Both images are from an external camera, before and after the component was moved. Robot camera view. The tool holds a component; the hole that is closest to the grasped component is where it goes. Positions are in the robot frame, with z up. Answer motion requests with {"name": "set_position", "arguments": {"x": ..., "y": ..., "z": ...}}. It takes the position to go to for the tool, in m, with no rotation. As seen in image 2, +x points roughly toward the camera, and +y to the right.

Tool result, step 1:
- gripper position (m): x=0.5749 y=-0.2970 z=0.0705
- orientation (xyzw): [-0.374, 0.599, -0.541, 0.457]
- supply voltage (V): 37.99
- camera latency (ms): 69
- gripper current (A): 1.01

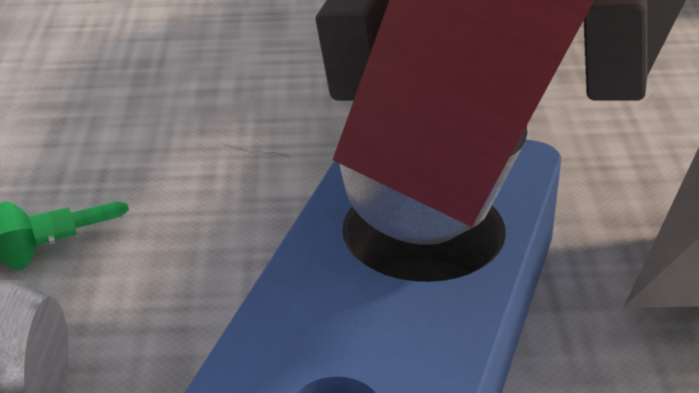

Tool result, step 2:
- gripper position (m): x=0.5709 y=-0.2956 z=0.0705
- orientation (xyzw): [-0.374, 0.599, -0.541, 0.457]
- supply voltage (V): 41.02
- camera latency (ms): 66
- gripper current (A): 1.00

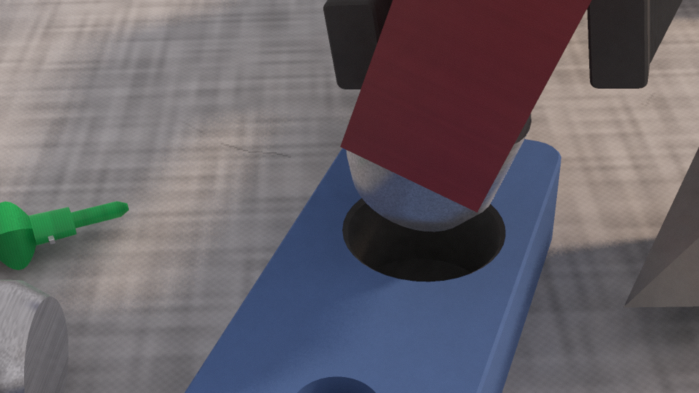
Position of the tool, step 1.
x=0.5749 y=-0.2970 z=0.0705

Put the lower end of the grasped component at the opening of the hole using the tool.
{"name": "set_position", "arguments": {"x": 0.5718, "y": -0.2930, "z": 0.0603}}

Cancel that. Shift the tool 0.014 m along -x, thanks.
{"name": "set_position", "arguments": {"x": 0.5569, "y": -0.2956, "z": 0.0705}}
